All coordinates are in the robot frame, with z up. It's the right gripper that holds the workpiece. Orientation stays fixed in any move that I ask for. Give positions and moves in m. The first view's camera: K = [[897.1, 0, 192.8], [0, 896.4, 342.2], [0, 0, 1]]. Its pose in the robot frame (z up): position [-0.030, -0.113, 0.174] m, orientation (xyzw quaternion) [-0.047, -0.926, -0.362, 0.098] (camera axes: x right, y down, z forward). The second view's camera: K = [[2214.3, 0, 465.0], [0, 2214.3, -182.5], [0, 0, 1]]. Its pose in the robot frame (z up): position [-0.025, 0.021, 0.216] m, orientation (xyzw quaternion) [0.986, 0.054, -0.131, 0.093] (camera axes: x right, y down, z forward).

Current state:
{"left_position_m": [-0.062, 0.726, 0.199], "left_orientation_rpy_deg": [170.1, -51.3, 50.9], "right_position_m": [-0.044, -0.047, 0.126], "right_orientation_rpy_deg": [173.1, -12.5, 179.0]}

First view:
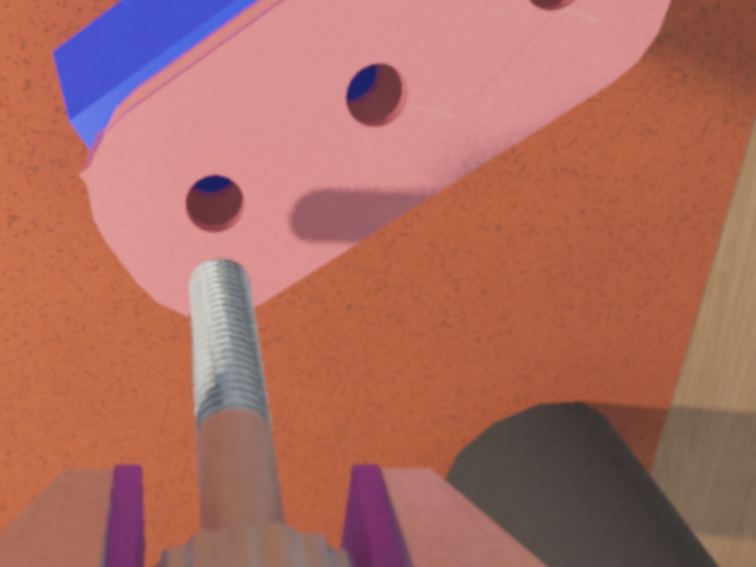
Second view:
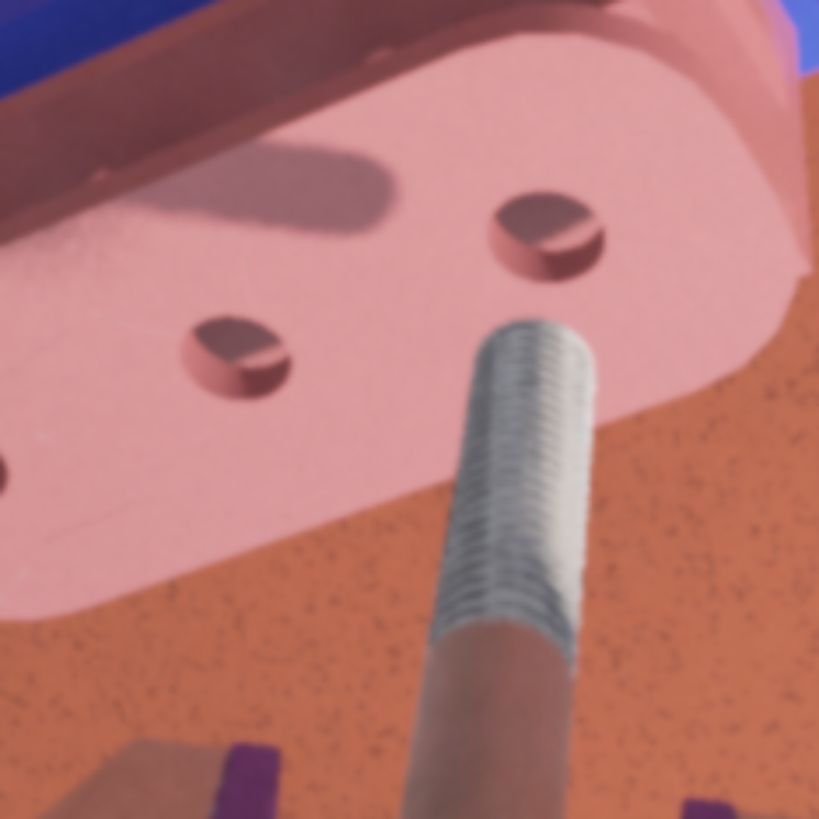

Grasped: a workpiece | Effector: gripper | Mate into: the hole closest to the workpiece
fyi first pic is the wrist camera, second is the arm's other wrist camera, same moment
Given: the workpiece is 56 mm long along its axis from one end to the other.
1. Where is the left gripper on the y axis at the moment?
0.726 m
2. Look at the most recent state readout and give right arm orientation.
[173.1, -12.5, 179.0]
